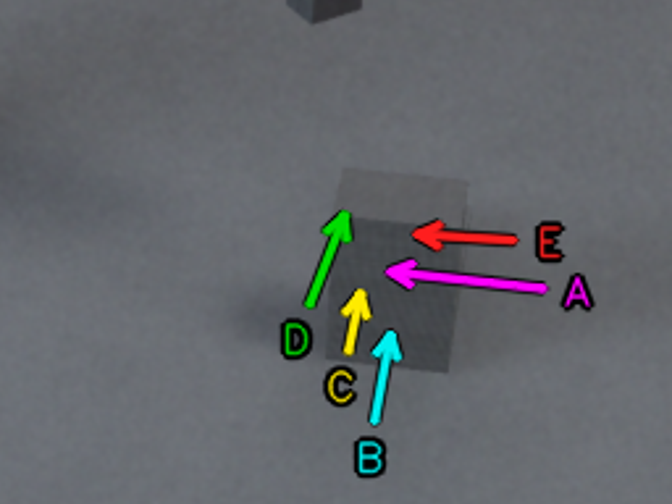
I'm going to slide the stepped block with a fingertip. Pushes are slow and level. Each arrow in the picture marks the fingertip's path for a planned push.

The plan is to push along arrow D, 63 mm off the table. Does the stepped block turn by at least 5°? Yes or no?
Yes
